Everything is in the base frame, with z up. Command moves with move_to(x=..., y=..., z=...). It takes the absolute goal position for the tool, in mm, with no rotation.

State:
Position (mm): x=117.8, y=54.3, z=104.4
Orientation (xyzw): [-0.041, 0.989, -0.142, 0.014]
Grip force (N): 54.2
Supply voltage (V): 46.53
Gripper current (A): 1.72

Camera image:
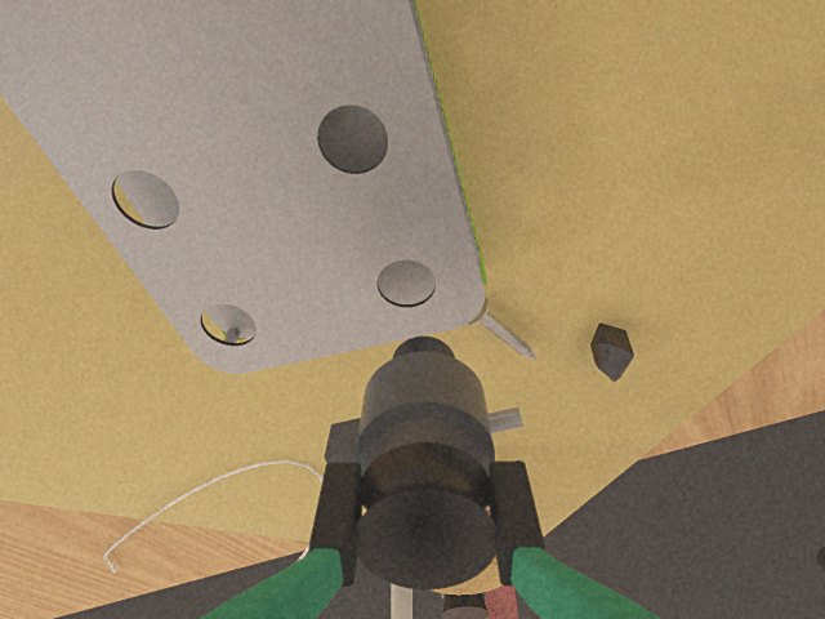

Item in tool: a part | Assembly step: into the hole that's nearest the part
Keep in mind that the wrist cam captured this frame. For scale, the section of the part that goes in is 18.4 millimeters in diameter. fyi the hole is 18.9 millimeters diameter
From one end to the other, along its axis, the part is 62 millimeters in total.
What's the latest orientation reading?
[-0.041, 0.989, -0.142, 0.014]
